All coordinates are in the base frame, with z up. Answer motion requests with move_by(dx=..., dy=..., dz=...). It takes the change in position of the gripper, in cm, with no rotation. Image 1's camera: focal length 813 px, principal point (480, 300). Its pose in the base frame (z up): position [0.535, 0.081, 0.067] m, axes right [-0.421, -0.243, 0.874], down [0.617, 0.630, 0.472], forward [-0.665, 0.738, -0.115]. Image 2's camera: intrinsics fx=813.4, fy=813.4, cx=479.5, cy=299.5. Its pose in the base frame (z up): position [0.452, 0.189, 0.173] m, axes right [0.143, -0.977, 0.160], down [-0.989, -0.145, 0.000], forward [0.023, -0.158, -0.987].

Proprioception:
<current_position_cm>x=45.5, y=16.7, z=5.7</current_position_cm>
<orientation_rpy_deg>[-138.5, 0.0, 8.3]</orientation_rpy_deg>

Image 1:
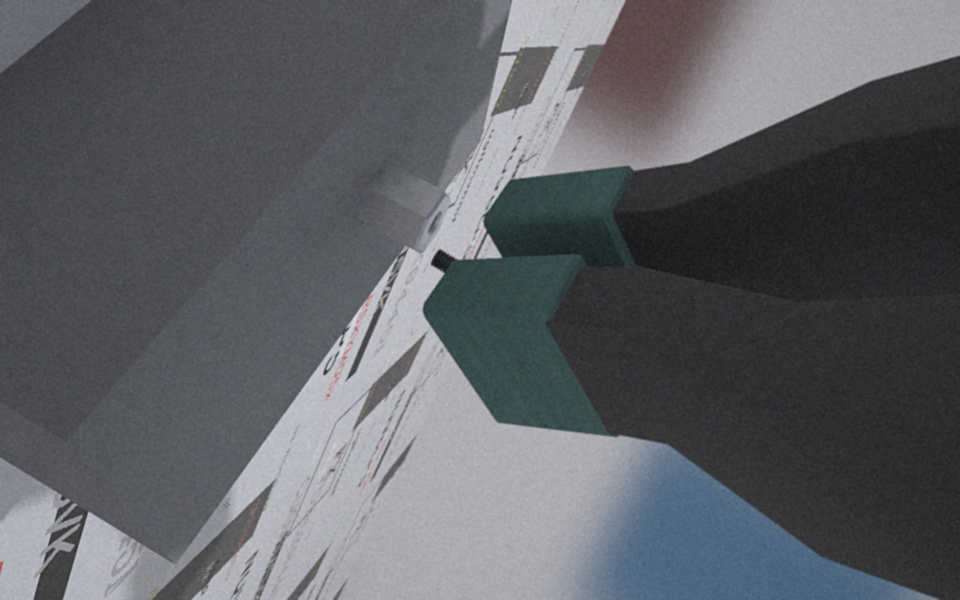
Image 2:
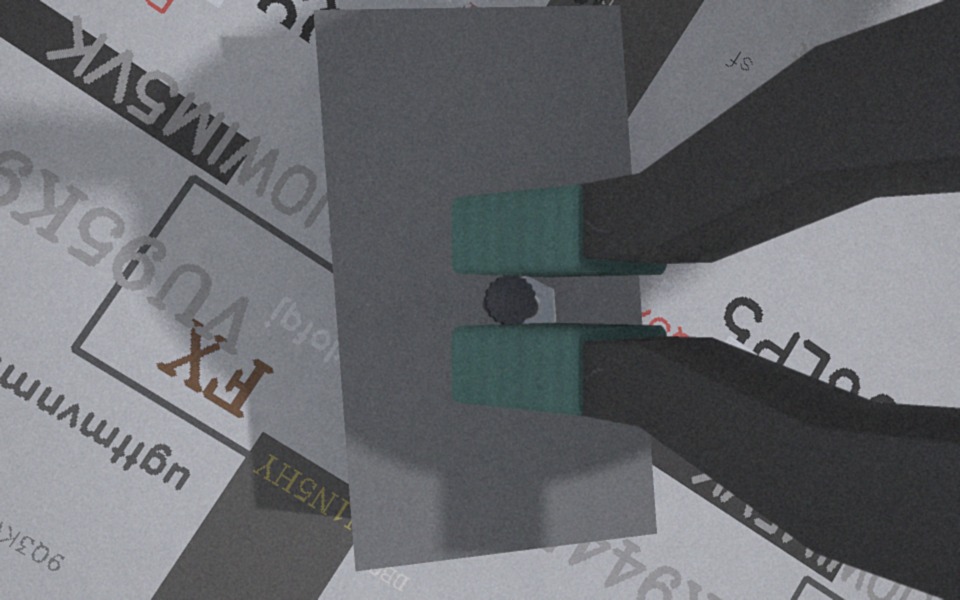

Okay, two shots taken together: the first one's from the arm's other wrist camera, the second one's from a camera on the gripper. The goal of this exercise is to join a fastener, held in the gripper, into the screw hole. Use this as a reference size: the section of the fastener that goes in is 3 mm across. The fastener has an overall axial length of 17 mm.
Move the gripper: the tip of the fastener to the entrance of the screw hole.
move_by(dx=0.1, dy=-0.6, dz=-0.1)
